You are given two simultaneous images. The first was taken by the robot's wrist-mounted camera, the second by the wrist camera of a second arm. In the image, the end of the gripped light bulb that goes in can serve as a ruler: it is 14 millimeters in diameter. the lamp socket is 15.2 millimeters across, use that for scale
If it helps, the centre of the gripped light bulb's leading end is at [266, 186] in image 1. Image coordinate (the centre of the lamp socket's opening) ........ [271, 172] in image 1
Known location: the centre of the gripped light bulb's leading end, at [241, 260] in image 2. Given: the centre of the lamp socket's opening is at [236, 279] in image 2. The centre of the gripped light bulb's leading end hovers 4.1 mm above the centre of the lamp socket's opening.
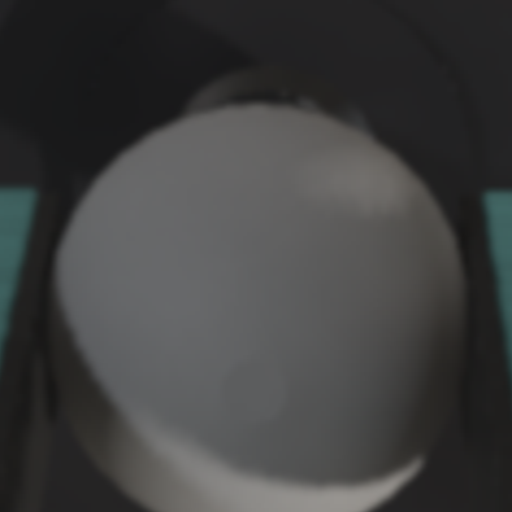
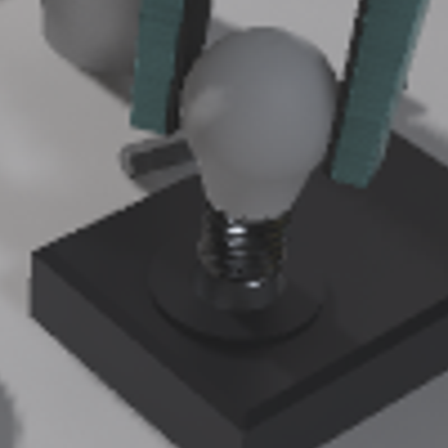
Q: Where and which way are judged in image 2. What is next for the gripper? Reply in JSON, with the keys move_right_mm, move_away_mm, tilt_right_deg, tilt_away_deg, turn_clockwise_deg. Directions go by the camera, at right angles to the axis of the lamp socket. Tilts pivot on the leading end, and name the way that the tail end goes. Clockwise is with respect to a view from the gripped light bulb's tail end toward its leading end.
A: {"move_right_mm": -0.3, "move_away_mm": 0.1, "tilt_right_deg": 0, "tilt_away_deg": 0, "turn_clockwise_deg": 0}
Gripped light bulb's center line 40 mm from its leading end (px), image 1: [254, 386]
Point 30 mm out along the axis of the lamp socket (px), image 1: [266, 302]
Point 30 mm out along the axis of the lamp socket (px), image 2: [255, 125]
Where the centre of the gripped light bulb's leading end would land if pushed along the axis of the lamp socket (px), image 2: [238, 280]
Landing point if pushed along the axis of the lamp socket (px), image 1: [266, 171]
